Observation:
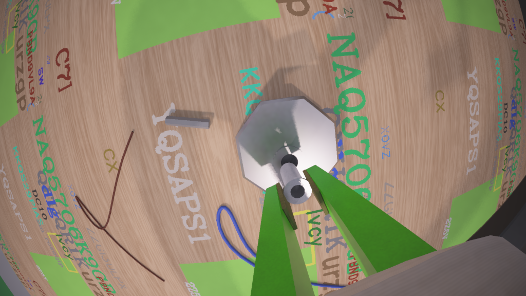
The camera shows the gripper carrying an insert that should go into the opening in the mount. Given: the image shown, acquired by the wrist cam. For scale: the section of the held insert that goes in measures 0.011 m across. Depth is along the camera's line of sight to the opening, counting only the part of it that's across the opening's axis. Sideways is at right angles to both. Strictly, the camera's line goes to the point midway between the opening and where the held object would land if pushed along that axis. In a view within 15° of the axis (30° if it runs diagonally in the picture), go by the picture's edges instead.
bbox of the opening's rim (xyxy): [281, 154, 298, 170]
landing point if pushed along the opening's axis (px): [286, 166]
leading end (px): [288, 170]
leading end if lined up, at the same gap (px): [291, 166]
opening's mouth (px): [289, 162]

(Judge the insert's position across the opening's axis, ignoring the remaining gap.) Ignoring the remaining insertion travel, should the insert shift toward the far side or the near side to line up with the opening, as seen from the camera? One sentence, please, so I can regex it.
It should shift toward the near side.

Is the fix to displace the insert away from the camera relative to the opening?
No
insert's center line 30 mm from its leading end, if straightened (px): [296, 188]
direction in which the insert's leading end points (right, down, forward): [-0.05, -0.24, 0.97]
